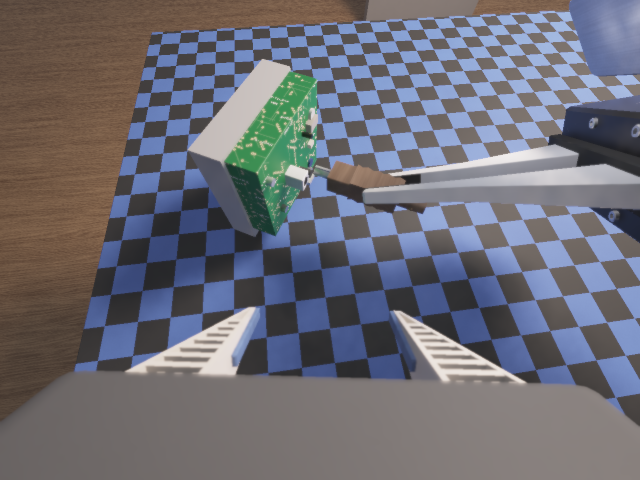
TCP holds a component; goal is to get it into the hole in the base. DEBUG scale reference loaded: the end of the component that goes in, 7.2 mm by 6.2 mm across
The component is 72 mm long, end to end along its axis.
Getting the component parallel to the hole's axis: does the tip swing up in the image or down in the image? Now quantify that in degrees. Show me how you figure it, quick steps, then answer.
Tip at [315, 170]
50 mm back along its center line: [389, 194]
If it were straight, that would be at [389, 195]
The difference has a component of 0.8 px up in the image
At about 1.65 px/mm, that's 0.8 / 1.65 = 0.5 mm
Its rear end leans asin(0.5 / 50) = 1° that way, so its tip points down in the image
Answer: 1° up
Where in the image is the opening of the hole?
[305, 181]
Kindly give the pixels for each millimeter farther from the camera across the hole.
0.4
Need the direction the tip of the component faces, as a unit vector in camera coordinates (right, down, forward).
[-0.92, -0.34, 0.18]
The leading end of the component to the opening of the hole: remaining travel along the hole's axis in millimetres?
2.5 mm
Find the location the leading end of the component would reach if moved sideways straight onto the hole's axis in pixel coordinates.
[309, 182]
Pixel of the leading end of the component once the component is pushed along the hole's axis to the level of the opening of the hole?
[311, 169]
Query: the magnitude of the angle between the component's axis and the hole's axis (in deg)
2
